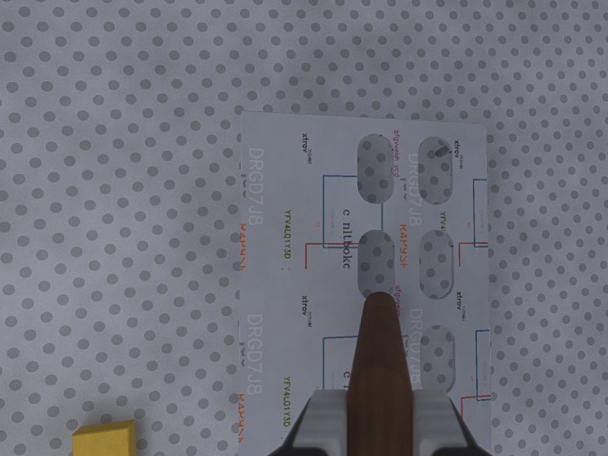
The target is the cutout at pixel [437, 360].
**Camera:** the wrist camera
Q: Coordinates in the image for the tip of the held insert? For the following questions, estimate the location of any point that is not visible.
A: [379, 325]
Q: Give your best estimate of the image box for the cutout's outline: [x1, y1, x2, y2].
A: [419, 325, 455, 396]
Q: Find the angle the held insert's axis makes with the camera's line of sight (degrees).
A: 12
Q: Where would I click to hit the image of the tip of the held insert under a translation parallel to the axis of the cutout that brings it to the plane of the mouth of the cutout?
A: [375, 322]
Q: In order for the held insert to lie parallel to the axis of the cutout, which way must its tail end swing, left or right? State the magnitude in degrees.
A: 13 degrees right
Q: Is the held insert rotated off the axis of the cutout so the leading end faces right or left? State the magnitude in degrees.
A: 13 degrees right
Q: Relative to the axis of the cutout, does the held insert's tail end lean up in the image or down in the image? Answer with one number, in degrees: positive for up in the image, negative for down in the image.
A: -3
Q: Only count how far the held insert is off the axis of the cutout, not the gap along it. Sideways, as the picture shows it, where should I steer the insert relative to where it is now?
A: Further right
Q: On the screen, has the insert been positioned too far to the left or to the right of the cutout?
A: It has been positioned too far to the left.
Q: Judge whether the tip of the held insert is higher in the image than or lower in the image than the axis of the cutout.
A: higher
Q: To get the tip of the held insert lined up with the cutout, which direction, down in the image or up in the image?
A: down
